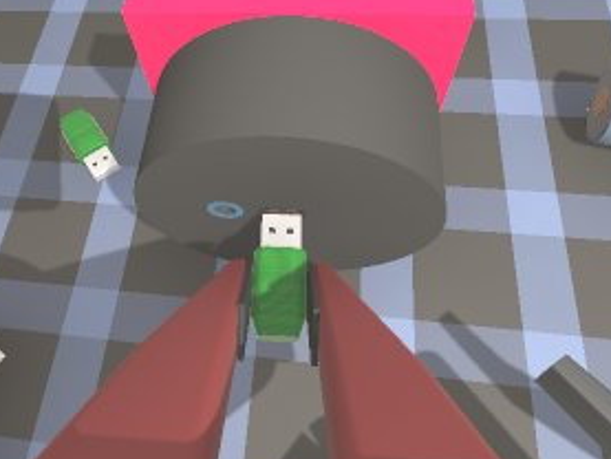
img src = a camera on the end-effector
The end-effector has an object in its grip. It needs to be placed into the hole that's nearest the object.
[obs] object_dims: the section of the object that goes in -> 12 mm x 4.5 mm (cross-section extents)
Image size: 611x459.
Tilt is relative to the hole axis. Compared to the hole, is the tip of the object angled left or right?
Left.
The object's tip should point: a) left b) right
b
